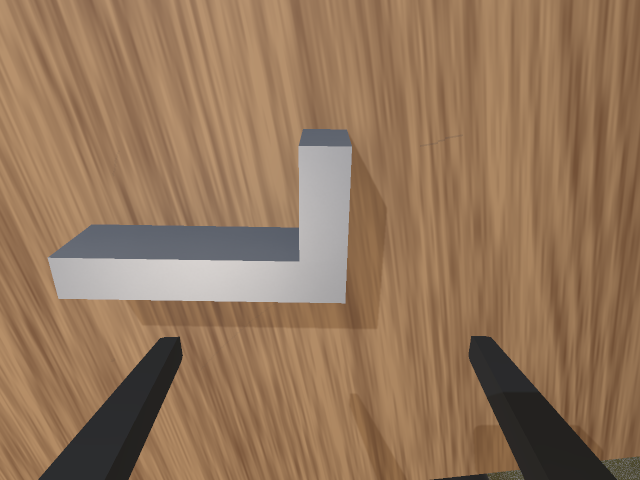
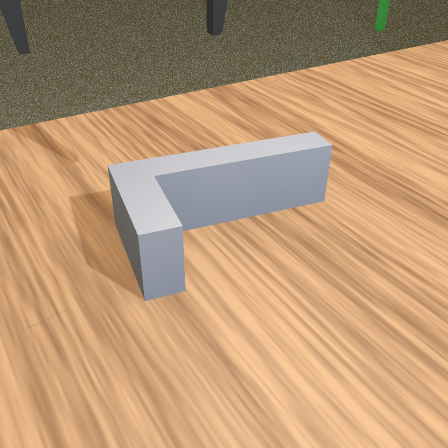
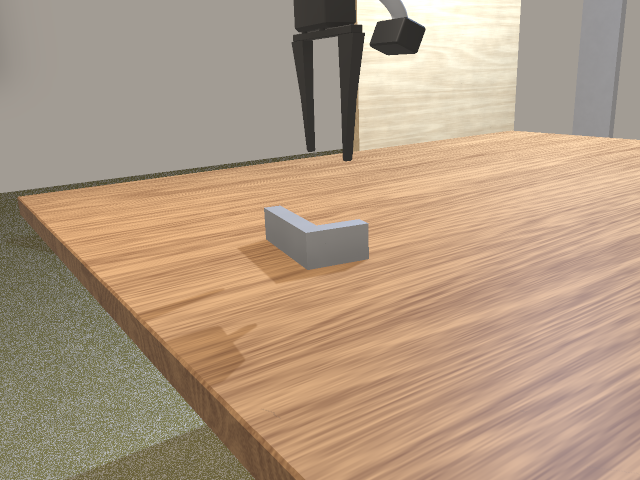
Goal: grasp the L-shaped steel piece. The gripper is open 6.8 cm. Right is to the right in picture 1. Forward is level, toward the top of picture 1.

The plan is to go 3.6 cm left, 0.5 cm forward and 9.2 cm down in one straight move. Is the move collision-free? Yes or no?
No
